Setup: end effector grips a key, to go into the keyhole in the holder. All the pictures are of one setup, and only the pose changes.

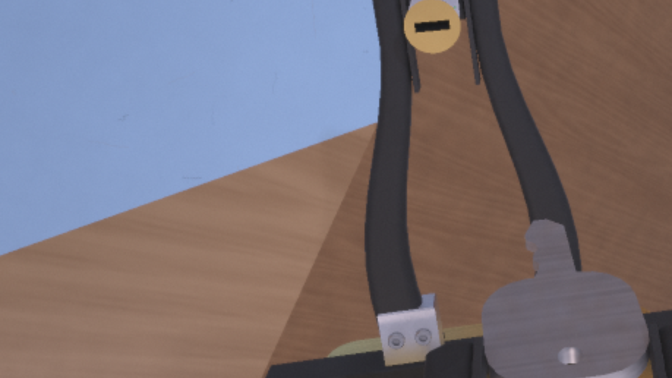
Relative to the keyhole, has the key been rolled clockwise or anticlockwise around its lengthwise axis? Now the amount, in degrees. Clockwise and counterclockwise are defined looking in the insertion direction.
0°

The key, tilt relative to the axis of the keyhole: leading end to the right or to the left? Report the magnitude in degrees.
Left, 4°

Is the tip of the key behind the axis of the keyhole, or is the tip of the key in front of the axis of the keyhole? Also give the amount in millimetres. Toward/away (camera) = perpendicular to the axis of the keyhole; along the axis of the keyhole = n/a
Behind, 20.4 mm

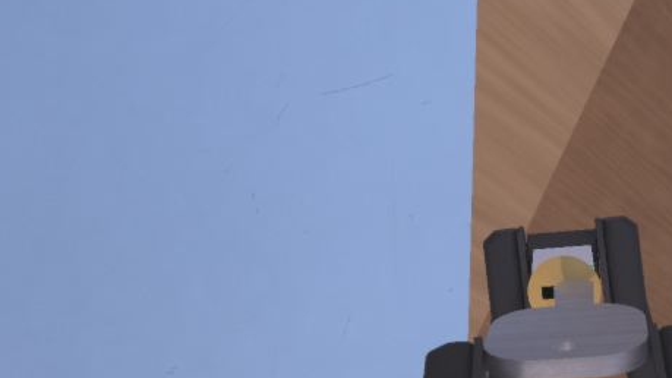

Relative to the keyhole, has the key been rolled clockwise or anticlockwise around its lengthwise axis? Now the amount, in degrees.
0°

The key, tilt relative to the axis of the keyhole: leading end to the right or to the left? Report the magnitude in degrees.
Right, 3°

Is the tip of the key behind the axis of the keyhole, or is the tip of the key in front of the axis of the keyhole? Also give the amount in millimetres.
In front, 1.5 mm

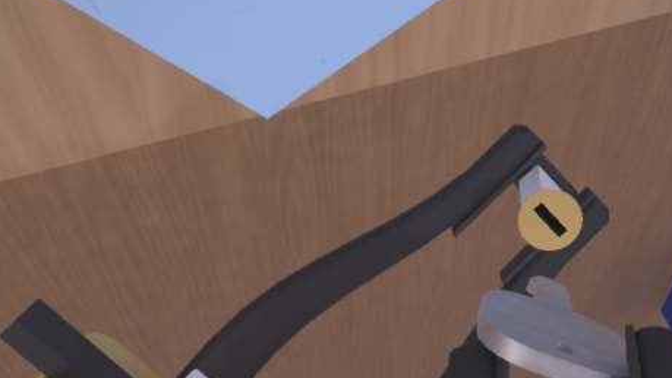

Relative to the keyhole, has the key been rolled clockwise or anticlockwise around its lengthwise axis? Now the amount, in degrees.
Anticlockwise, 28°

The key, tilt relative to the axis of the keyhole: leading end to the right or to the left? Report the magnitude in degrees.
Left, 2°

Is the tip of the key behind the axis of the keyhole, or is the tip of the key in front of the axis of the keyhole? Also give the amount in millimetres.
Behind, 2.4 mm

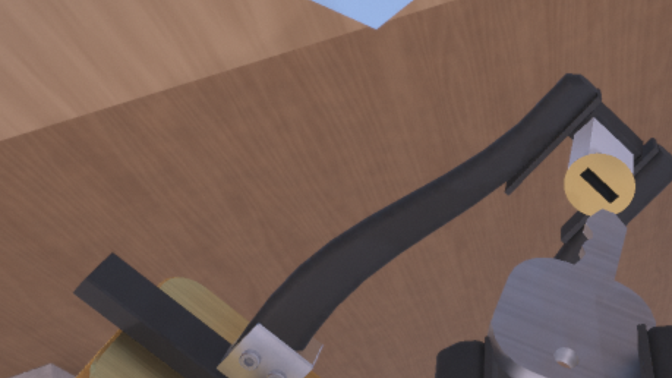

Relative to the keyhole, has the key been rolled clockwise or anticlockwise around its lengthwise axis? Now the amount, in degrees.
Anticlockwise, 27°

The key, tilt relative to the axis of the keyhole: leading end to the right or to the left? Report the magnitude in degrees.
Right, 7°

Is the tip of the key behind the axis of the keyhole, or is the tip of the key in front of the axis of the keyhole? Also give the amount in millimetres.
Behind, 0.4 mm

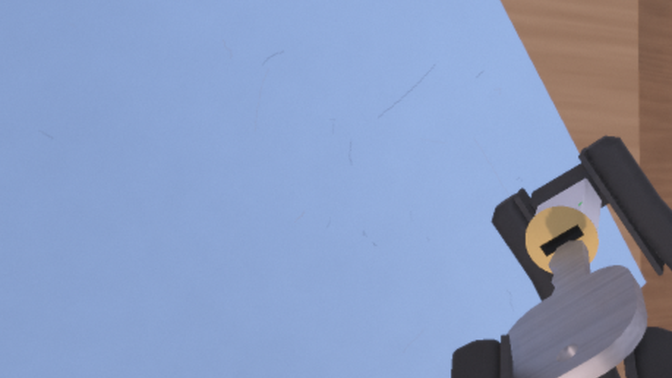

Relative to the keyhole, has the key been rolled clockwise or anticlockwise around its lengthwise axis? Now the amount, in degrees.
Clockwise, 1°

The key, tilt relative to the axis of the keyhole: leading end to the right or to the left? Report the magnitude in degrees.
Left, 6°

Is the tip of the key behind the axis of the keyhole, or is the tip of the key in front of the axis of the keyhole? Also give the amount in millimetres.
Behind, 1.1 mm

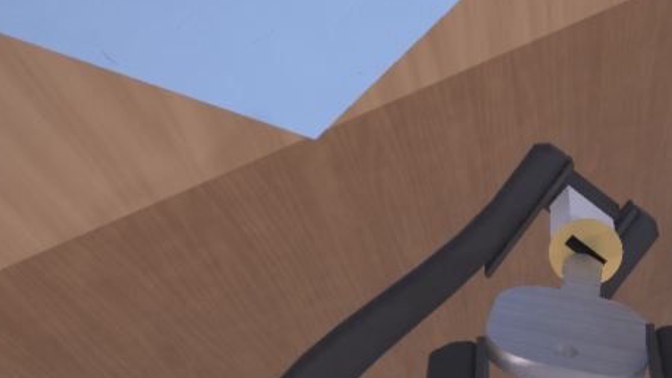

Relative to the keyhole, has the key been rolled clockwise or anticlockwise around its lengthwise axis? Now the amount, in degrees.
Anticlockwise, 30°

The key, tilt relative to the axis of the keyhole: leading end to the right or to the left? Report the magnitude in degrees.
Right, 6°

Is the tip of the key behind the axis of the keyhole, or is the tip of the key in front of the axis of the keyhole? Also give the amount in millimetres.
Behind, 1.1 mm

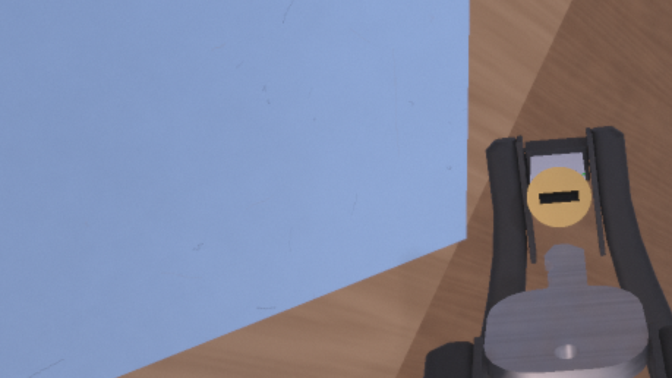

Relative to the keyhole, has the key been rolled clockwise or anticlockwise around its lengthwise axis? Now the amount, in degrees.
0°

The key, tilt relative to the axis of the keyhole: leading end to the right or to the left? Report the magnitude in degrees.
0°

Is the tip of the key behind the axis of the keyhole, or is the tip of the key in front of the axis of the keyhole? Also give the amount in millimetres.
0.0 mm

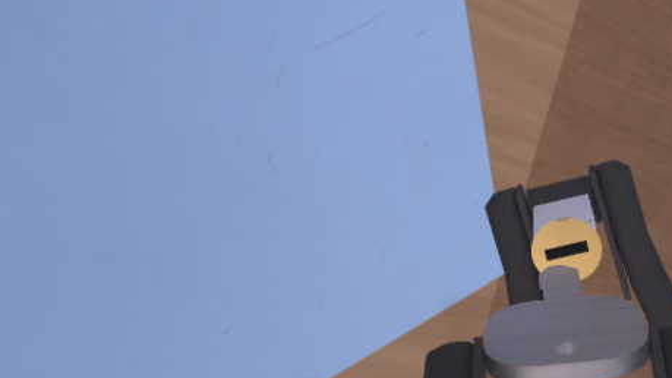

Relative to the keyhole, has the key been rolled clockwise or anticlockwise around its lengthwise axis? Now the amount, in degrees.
Clockwise, 9°

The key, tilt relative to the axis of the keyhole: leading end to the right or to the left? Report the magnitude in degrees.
Left, 2°

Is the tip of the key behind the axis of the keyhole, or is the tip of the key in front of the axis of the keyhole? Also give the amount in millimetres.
Behind, 0.2 mm
